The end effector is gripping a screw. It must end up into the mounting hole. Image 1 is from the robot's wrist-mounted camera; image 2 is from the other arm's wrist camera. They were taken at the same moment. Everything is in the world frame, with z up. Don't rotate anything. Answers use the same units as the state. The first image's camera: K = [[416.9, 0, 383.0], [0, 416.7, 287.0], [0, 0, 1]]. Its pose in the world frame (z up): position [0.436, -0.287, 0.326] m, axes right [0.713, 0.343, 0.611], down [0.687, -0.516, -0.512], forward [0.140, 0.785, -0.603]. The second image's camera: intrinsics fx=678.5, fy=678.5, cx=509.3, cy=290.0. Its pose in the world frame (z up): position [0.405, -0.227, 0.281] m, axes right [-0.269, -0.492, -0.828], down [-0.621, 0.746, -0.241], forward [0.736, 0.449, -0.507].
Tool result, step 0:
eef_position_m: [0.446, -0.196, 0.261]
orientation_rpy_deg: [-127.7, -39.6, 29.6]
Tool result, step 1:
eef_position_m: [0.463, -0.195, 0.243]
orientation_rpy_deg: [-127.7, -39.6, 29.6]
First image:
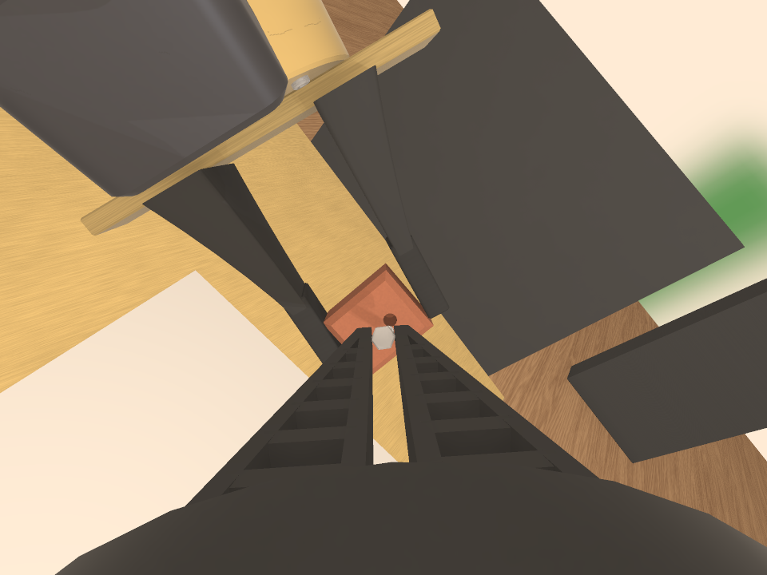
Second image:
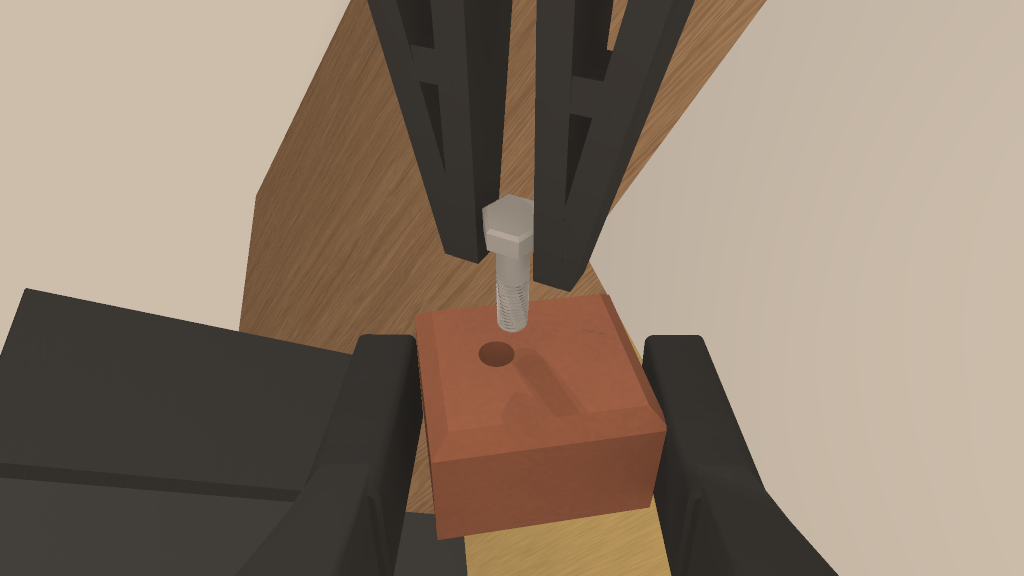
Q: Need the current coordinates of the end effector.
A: [0.463, -0.195, 0.243]
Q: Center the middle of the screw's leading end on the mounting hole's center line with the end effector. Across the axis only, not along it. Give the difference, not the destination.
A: [-0.001, 0.001, 0.002]
